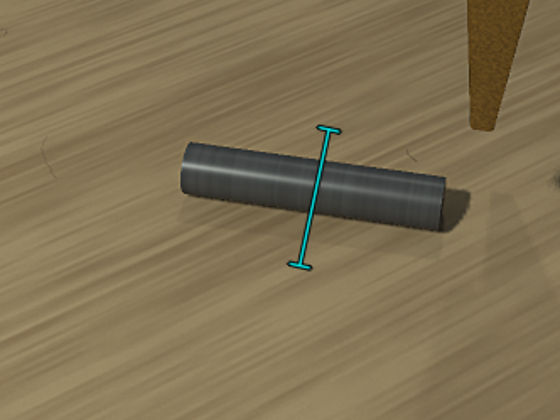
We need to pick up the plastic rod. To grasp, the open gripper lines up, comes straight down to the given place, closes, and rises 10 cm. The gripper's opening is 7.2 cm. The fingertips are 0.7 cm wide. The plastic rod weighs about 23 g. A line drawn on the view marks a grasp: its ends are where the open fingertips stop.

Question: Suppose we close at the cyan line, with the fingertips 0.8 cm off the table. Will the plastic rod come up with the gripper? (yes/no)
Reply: yes
